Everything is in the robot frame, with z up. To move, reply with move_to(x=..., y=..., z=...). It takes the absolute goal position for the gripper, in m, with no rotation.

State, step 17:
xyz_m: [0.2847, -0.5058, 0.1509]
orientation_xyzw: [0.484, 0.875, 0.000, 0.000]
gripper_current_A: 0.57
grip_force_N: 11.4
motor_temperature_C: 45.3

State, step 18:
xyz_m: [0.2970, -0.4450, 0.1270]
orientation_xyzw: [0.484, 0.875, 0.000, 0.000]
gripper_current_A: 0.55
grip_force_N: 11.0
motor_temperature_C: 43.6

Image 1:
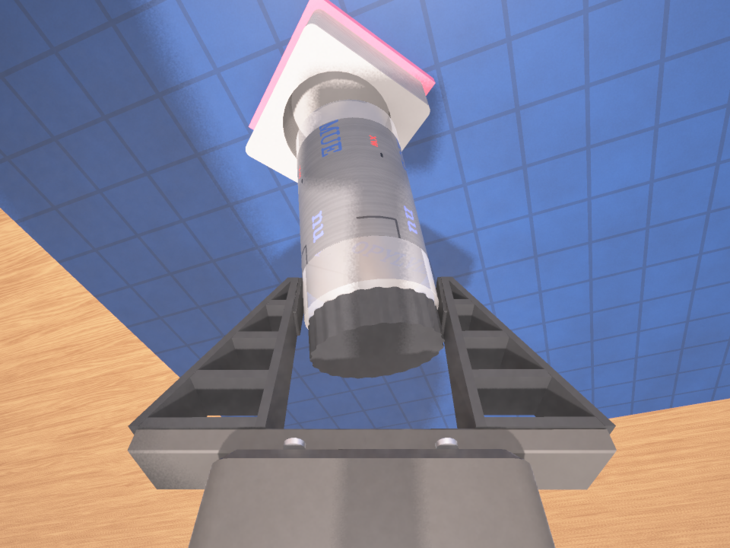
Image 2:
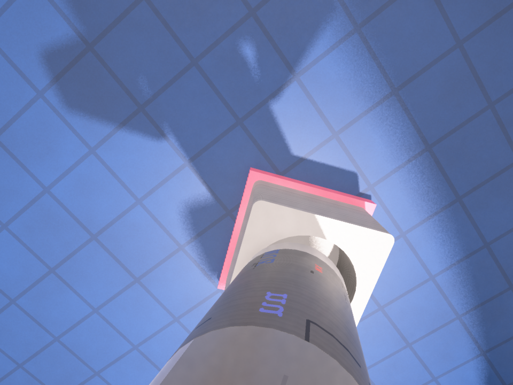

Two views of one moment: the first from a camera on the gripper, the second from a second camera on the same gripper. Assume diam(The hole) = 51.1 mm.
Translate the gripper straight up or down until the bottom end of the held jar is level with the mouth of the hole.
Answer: move_to(x=0.2970, y=-0.4450, z=0.1194)
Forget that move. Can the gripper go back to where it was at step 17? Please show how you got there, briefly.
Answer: Now at [0.2970, -0.4450, 0.1270]
Move by [-0.0123, -0.0608, 0.0239]
x: 0.2970 - 0.0123 = 0.2847
y: -0.4450 - 0.0608 = -0.5058
z: 0.1270 + 0.0239 = 0.1509
So: move_to(x=0.2847, y=-0.5058, z=0.1509)
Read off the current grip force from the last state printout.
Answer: 11.0 N
